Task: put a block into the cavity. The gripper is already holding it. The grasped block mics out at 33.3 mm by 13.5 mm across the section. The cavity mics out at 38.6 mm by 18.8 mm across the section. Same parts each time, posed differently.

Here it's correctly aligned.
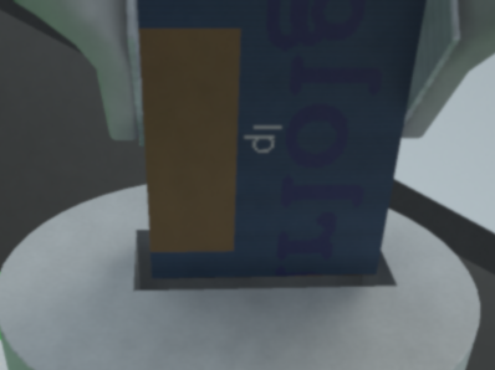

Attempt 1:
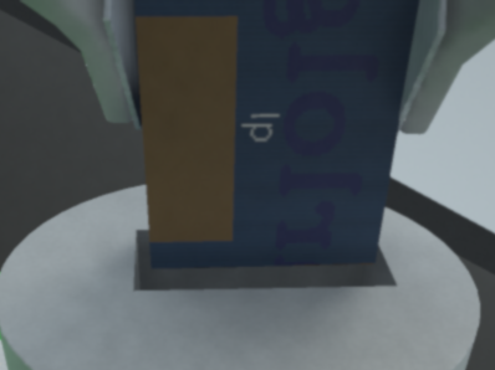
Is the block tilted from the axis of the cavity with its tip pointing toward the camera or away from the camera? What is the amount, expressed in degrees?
0 deg

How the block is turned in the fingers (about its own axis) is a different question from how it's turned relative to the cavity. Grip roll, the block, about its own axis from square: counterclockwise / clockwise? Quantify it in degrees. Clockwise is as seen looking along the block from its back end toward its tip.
counterclockwise, 7 deg

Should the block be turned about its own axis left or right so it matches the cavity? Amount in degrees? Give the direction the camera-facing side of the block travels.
0 deg

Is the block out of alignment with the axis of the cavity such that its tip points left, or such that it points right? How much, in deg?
0 deg
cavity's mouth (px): (260, 256)

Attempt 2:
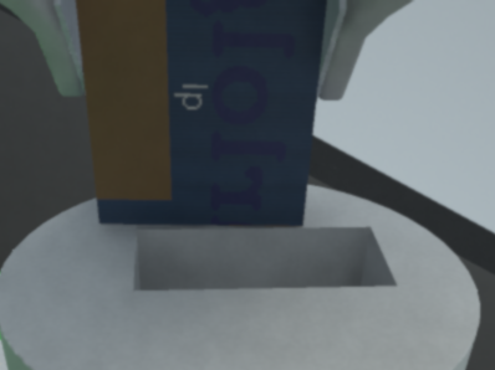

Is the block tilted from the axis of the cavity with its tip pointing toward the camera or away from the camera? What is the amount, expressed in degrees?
away, 2 deg

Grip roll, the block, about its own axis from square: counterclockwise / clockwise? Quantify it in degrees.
0 deg

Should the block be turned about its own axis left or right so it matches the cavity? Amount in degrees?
right, 3 deg

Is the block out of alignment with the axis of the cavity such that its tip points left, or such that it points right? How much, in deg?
0 deg
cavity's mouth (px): (260, 256)

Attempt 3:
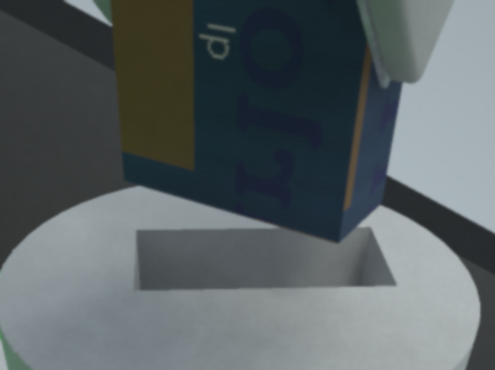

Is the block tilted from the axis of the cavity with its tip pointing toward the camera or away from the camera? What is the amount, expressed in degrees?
0 deg

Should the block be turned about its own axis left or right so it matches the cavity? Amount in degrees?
right, 35 deg

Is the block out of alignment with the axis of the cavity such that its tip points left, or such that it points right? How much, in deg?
0 deg
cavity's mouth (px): (260, 256)

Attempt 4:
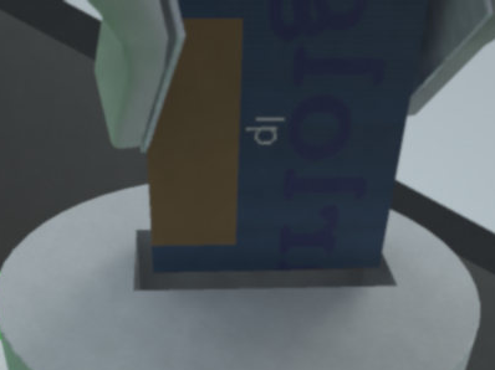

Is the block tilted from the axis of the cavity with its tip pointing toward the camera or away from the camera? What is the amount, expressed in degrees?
0 deg

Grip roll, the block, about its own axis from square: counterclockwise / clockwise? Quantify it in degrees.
clockwise, 16 deg

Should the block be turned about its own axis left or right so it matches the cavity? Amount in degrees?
0 deg

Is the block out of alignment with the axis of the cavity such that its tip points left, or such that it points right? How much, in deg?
0 deg
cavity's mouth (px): (260, 256)

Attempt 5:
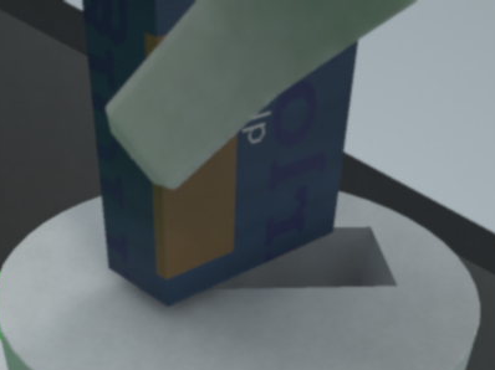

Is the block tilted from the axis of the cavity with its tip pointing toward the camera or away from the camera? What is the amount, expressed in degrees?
0 deg

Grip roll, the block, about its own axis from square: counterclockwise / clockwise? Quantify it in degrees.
clockwise, 25 deg

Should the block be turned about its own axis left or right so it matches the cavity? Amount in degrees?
left, 38 deg

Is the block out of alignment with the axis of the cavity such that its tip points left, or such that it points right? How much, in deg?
0 deg
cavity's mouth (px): (260, 256)

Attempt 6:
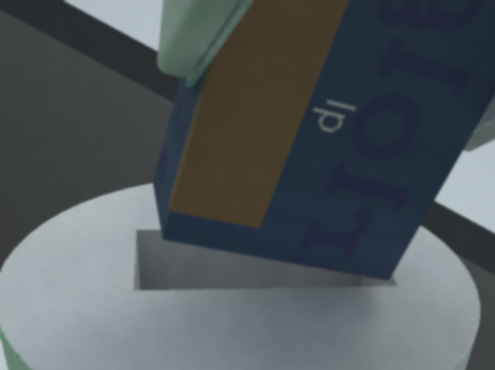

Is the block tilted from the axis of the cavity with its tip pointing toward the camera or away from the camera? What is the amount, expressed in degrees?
away, 3 deg

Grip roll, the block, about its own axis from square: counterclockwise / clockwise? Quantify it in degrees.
0 deg

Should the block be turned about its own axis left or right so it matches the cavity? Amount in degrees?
left, 6 deg

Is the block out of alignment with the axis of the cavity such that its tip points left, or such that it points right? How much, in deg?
left, 17 deg
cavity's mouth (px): (260, 256)

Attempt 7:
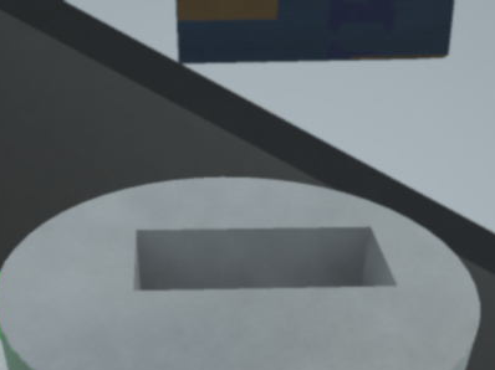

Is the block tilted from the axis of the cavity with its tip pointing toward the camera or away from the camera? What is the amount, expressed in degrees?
toward, 16 deg

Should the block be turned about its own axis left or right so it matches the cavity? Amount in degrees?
0 deg

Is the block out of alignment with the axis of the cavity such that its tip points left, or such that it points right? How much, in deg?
right, 3 deg
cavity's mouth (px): (260, 256)
